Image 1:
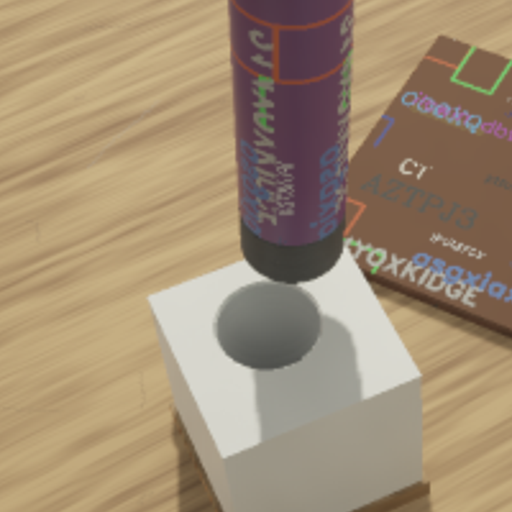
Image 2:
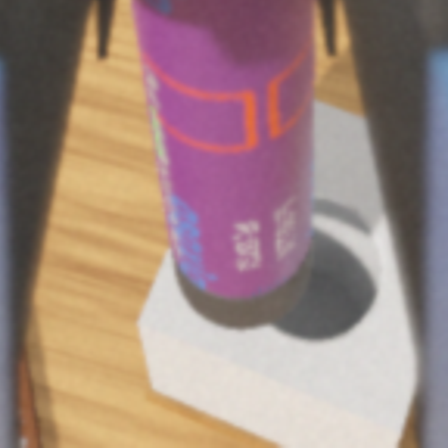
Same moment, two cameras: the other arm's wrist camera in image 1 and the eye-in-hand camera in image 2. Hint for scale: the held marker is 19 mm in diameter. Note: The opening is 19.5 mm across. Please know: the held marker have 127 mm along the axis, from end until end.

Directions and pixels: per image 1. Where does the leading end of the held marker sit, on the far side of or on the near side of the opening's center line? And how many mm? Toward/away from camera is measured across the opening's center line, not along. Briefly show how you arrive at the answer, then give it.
Image 1: leading end at (292, 244), opening at (268, 324)
Image 2: leading end at (243, 259), opening at (314, 266)
Let g be the gap along the axis, d the offset away from image 1's camera, and s the offset to the right in image 1
s ≈ 6.4 mm
In image 1 it looks 13.8 mm out along the axis: 0.58 g + 0.82 d - 0.02 s = 13.8
In image 2 it looks -0.5 mm out along the axis: 0.28 g - 0.83 d + 0.48 s = -0.5
Solving: g = 12.1 mm, d = 8.4 mm
Answer: Far side, 8.4 mm
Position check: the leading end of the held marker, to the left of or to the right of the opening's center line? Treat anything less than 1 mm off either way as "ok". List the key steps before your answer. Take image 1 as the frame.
Leading end at (292, 244), opening at (268, 324)
Gap along the axis ≈ 12.3 mm
Pushed straight in, it lands at (297, 283)
Its miss has a component of 34.4 px right
Scale that way ≈ 5.35 px/mm
Offset = 34.4 / 5.35 = 6.4 mm
Answer: Right
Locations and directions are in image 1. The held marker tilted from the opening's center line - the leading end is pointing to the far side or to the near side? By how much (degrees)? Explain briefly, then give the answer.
Leading end at (292, 244)
50 mm back along its center line: (291, 58)
If it were straight, that would be at (268, 48)
The difference has a component of 11.0 px to the near side
At about 4.51 px/mm, that's 11.0 / 4.51 = 2.4 mm
Its tail end leans asin(2.4 / 50) = 3° that way, so its leading end points to the far side
Answer: Far side, 3°
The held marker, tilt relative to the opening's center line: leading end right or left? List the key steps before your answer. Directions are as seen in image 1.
Leading end at (292, 244)
50 mm back along its center line: (291, 58)
If it were straight, that would be at (268, 48)
The difference has a component of 21.4 px right
At about 6.4 px/mm, that's 21.4 / 6.4 = 3.3 mm
Its tail end leans asin(3.3 / 50) = 4° that way, so its leading end points left
Answer: Left
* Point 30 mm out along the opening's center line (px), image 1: (252, 223)
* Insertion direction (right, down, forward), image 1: [-0.01, 0.61, 0.79]
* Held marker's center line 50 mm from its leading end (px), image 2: (230, 86)
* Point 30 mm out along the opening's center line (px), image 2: (322, 195)
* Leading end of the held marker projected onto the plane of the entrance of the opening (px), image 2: (243, 286)
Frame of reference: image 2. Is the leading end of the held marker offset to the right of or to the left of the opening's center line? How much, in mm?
Left, 10.1 mm
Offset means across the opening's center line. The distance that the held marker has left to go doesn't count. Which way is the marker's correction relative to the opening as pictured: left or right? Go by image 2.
Right
